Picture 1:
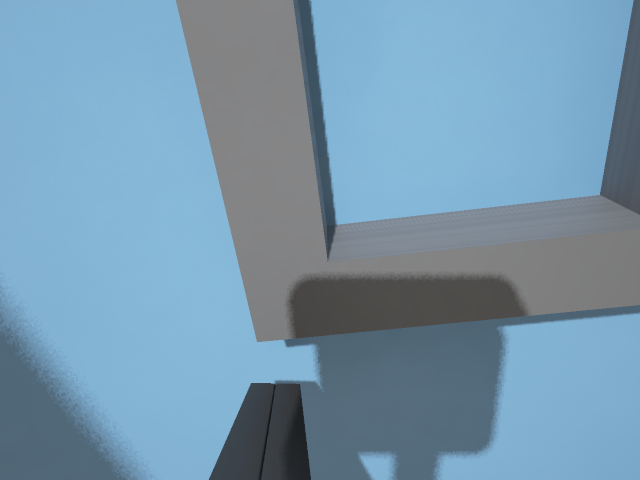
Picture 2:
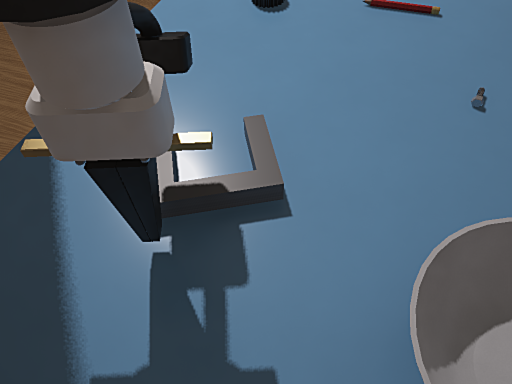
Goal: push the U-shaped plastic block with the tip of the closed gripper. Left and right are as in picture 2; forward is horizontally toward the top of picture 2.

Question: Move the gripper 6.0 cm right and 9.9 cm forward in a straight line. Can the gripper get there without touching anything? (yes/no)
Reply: no
